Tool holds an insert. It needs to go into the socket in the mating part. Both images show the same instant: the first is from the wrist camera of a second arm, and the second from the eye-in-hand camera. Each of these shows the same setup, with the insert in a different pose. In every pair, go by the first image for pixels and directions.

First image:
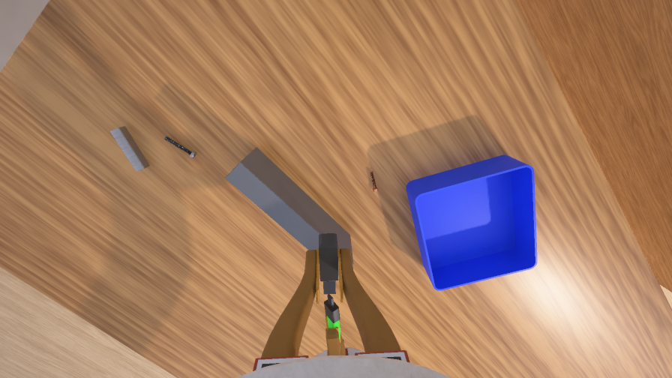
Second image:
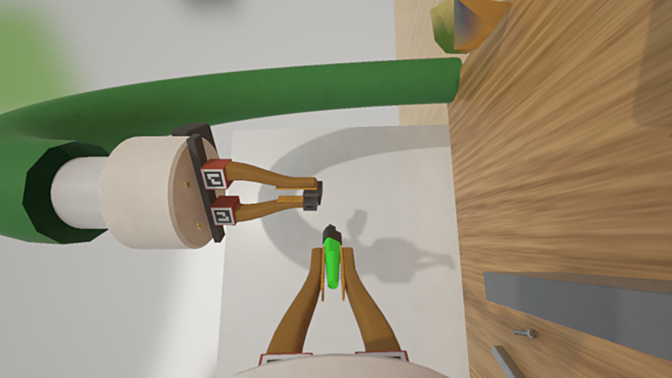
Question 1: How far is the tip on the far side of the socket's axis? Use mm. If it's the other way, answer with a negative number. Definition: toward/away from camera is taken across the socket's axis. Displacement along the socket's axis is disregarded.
17
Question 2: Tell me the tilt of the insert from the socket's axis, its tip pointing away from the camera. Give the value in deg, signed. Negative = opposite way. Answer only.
-4

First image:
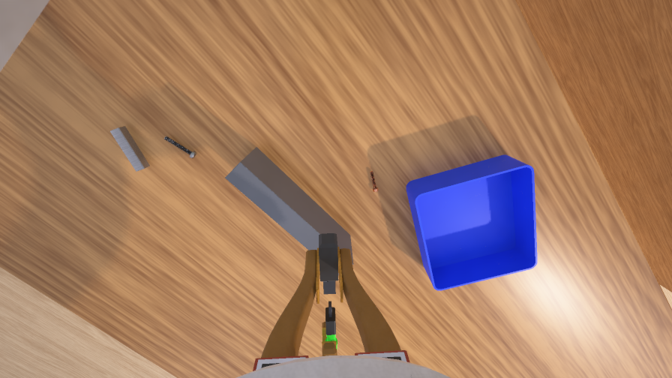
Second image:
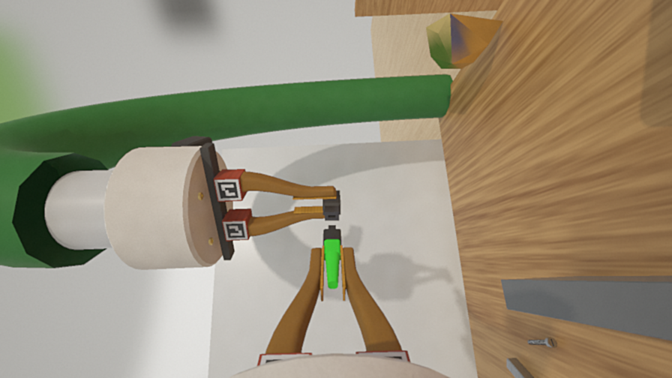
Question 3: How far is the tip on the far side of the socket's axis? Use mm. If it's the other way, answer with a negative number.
0
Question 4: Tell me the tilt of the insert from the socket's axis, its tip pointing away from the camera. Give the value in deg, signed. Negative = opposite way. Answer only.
0
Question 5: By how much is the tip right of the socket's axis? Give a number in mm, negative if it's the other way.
0

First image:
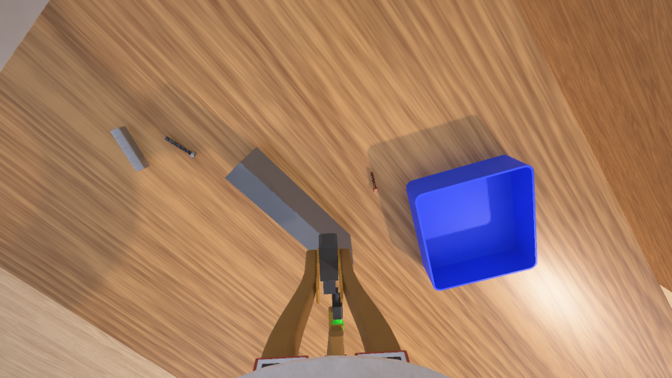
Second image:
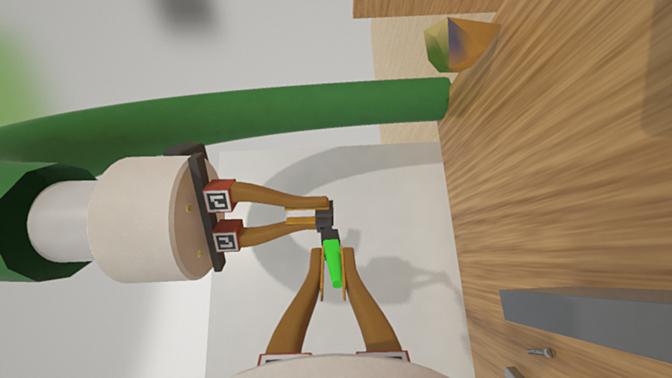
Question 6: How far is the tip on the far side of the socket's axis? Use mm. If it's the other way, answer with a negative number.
3
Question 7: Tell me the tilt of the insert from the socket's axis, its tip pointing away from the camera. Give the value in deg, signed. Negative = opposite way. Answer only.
-5
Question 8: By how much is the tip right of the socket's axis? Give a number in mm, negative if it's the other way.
4

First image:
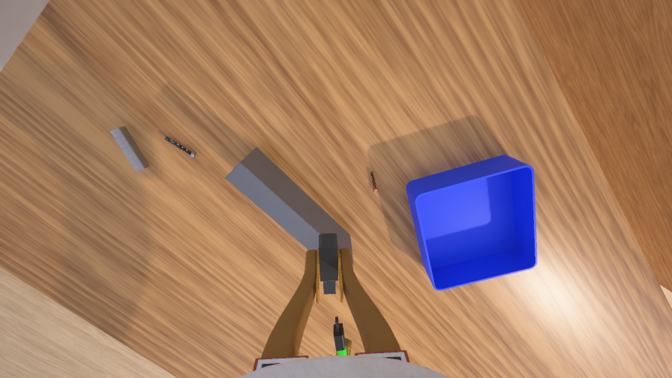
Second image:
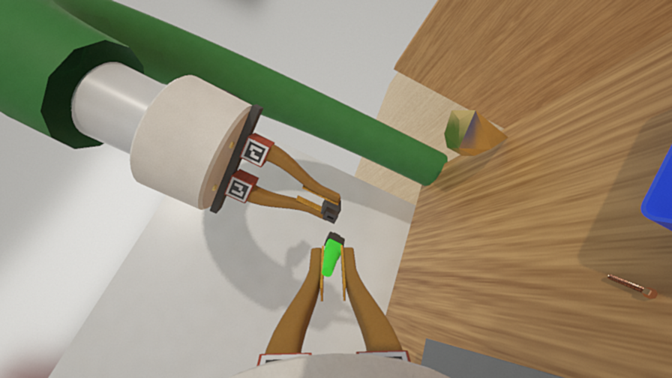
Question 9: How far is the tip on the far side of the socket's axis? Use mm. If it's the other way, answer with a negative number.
4
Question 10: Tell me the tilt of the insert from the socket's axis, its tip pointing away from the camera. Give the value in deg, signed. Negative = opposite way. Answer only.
8
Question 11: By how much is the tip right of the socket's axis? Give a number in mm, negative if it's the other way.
4

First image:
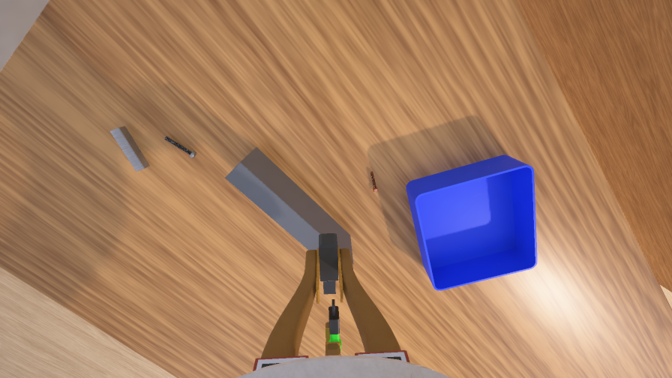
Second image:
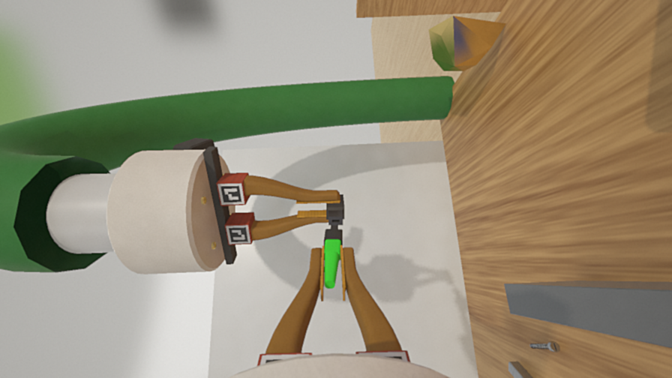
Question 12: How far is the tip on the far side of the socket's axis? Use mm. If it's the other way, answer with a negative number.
-1
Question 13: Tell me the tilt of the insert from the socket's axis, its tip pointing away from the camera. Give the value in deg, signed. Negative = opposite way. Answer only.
3
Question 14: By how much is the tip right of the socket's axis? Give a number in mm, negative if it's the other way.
2

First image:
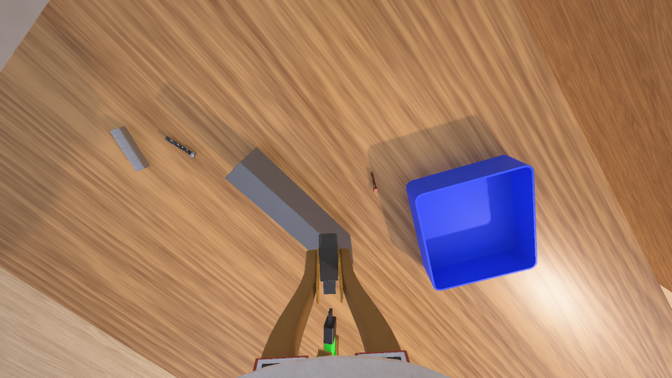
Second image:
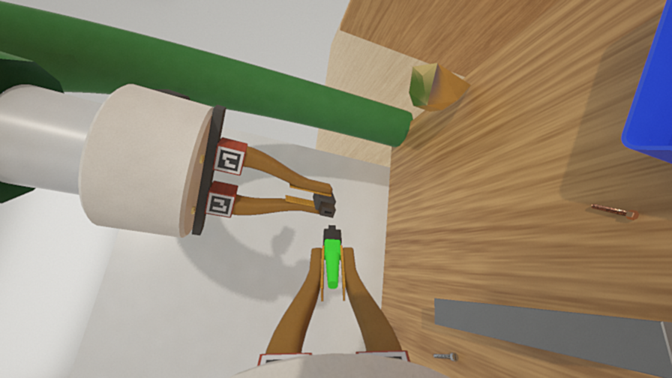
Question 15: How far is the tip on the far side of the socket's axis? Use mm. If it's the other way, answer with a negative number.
0
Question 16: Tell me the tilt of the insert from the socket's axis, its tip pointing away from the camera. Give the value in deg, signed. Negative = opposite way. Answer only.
9
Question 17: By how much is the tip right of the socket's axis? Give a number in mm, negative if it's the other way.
0
